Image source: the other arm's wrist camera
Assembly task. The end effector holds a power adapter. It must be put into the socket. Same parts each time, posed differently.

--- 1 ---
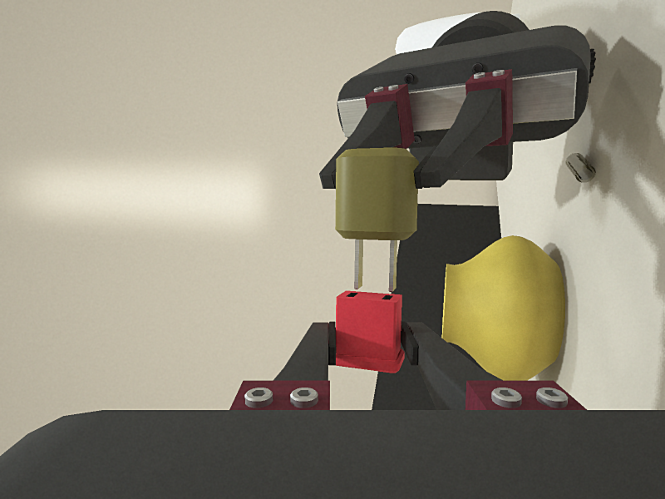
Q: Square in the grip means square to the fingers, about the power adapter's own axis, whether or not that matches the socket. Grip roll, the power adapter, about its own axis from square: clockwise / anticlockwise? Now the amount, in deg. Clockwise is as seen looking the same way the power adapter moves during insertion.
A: 12° anticlockwise

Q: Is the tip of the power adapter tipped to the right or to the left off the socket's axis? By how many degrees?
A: 0°

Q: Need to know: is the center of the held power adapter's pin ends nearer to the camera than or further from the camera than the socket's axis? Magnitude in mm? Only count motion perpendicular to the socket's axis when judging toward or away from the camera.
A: 6 mm further

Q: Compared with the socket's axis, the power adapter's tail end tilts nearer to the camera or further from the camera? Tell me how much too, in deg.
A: 0°

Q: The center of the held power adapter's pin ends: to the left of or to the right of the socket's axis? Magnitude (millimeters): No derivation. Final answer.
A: 2 mm right

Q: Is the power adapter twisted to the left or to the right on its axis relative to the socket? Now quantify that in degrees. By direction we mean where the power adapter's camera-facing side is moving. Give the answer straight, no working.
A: 1° left
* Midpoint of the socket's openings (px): [369, 296]
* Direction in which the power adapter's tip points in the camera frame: [-0.01, 1.00, 0.10]

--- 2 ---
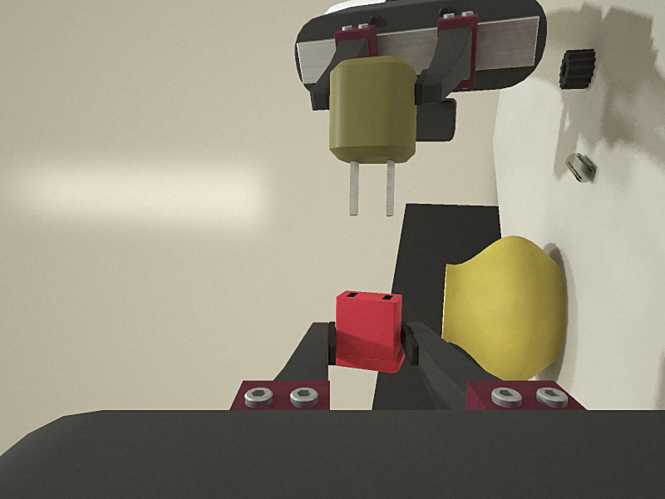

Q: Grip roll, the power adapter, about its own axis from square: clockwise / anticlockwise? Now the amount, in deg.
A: 0°

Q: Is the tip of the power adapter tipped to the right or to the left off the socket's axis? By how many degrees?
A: 0°

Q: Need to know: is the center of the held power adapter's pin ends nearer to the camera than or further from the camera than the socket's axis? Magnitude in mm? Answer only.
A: 0 mm

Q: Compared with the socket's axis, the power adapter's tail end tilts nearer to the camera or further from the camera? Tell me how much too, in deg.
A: 0°

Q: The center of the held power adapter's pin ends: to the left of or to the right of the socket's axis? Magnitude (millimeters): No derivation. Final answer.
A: 0 mm

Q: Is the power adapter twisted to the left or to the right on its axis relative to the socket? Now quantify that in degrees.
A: 0°
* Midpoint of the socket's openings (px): [369, 296]
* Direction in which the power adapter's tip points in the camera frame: [-0.01, 1.00, 0.10]

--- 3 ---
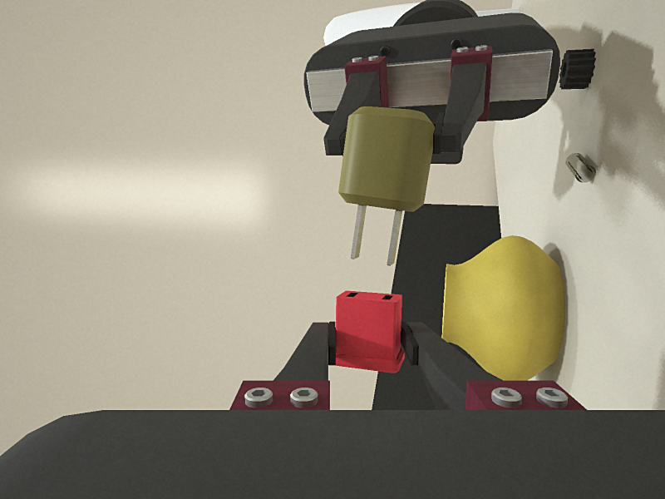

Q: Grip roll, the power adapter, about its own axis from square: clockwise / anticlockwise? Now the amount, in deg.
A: 0°

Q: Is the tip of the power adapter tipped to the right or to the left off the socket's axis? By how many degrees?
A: 7° left

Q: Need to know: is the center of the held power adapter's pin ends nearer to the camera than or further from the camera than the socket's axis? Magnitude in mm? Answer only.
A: 2 mm nearer

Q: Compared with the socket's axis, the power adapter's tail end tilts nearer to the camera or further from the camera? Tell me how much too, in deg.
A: 1° nearer

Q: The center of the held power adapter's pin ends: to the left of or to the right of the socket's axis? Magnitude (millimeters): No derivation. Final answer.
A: 1 mm right

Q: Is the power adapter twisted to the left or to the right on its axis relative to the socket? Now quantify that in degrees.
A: 0°
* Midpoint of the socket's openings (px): [369, 296]
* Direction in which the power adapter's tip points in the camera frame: [-0.13, 0.98, 0.13]

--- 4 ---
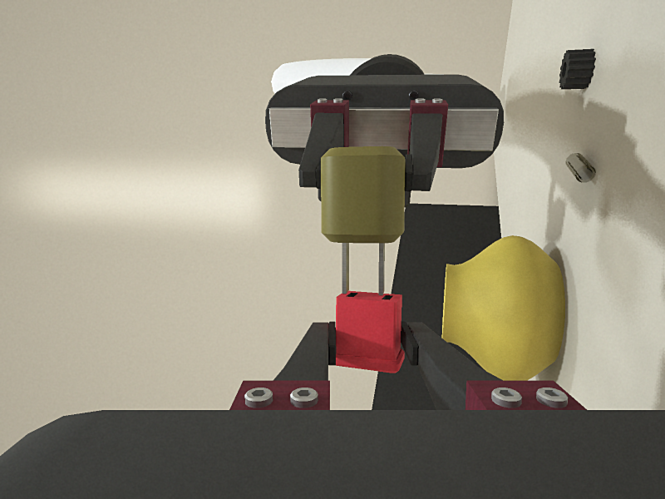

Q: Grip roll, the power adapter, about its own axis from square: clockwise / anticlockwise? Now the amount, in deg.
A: 3° clockwise

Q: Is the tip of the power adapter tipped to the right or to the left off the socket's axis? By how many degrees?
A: 1° right

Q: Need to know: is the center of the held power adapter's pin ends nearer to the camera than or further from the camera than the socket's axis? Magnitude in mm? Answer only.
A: 0 mm

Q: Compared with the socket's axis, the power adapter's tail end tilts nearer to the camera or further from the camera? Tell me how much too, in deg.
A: 1° nearer

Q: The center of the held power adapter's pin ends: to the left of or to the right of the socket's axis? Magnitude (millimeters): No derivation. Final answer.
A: 2 mm left

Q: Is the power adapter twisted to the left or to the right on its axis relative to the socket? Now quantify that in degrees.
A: 6° right
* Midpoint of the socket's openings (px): [369, 296]
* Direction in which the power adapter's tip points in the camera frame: [0.00, 0.99, 0.12]

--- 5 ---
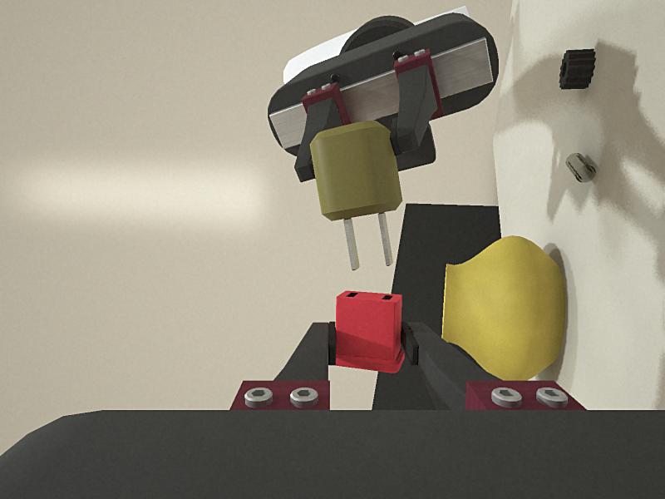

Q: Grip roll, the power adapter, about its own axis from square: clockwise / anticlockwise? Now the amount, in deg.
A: 0°

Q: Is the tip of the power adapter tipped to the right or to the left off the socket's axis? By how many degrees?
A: 11° right

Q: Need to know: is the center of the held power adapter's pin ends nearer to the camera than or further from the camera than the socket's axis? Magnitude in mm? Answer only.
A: 6 mm further

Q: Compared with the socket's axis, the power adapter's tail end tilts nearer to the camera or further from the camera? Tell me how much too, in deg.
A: 1° further

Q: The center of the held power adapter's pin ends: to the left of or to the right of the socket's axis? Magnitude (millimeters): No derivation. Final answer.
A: 1 mm right

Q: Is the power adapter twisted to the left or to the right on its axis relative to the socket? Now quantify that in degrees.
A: 0°
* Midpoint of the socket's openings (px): [369, 296]
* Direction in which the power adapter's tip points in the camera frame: [0.17, 0.98, 0.07]

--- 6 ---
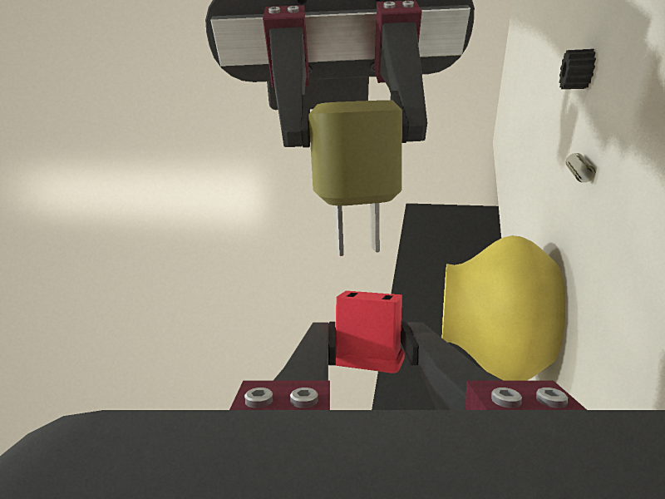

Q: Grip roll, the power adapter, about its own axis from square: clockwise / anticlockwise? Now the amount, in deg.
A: 11° anticlockwise

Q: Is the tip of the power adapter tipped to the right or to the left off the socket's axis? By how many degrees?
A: 2° right

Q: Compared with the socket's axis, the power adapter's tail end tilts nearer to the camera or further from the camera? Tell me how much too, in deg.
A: 12° nearer

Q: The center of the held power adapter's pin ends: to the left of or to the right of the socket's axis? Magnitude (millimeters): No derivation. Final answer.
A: 5 mm left

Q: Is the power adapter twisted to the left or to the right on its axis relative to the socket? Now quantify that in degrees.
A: 29° right
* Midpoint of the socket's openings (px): [369, 296]
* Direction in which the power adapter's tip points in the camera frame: [0.04, 0.95, 0.30]

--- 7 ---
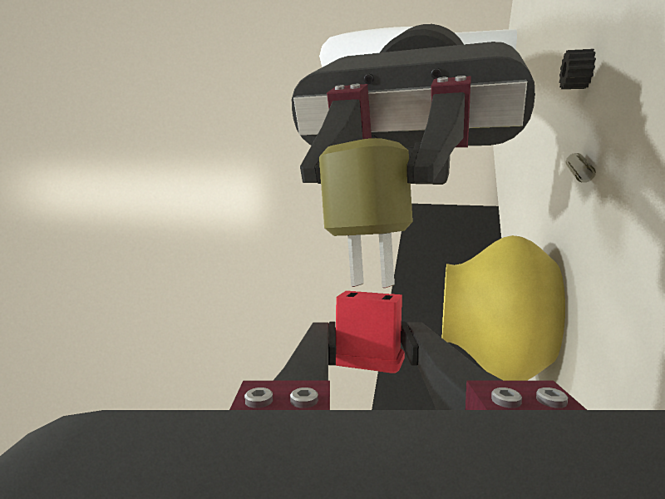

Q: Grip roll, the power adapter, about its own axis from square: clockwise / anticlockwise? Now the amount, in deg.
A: 18° clockwise

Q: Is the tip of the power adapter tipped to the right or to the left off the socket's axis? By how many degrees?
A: 5° right

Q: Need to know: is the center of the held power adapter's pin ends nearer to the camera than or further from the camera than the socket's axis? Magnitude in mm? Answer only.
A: 2 mm further

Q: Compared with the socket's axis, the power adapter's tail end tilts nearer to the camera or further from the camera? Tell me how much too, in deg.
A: 1° further

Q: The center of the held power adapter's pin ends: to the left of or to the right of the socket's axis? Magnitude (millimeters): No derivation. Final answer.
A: 1 mm right

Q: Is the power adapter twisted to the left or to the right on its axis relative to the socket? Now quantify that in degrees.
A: 18° left
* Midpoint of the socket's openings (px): [369, 296]
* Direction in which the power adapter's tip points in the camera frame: [0.07, 1.00, 0.07]
